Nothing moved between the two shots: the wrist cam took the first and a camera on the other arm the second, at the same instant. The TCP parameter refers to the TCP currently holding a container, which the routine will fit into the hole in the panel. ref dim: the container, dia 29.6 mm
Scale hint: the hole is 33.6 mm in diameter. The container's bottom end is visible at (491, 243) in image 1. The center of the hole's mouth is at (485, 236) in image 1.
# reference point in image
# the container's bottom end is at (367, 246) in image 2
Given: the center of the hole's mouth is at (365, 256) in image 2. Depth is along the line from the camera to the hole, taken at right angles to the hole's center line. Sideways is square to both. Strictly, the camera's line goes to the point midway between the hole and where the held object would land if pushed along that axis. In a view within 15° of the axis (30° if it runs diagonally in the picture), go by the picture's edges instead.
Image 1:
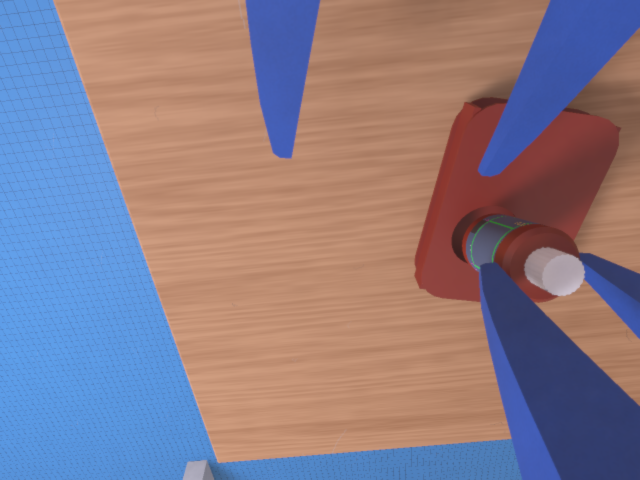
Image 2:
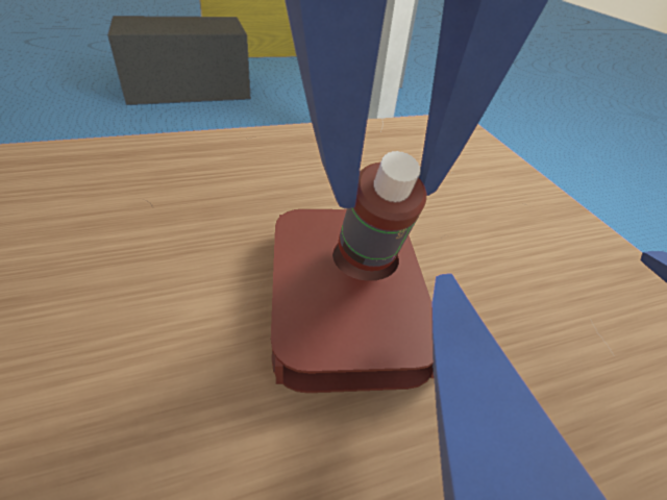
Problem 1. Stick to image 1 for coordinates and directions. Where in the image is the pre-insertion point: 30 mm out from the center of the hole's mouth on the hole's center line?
(511, 268)
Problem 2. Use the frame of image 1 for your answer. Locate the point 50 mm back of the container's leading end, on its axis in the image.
(550, 269)
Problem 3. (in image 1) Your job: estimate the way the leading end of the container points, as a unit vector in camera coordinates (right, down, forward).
[-0.02, -0.18, 0.98]
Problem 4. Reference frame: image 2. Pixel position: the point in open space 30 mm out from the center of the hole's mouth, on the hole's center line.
(374, 208)
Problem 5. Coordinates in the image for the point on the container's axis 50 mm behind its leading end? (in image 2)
(395, 179)
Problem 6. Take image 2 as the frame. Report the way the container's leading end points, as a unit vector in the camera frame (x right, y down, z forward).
[-0.14, 0.51, 0.85]
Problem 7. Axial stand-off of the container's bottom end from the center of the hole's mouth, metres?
0.007 m
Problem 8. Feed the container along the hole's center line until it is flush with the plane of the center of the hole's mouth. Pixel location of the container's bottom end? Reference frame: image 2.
(365, 256)
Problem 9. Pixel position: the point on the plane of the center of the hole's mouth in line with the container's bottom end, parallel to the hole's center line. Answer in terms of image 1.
(485, 236)
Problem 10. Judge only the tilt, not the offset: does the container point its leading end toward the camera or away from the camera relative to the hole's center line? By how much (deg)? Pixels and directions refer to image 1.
away, 13 deg
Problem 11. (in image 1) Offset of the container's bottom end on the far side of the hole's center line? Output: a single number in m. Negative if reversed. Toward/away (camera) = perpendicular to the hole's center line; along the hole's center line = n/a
0.000
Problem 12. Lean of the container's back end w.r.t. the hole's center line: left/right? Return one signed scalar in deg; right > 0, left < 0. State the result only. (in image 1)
12
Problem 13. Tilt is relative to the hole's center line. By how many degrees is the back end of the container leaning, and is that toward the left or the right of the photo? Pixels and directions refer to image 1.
12°, toward the right.
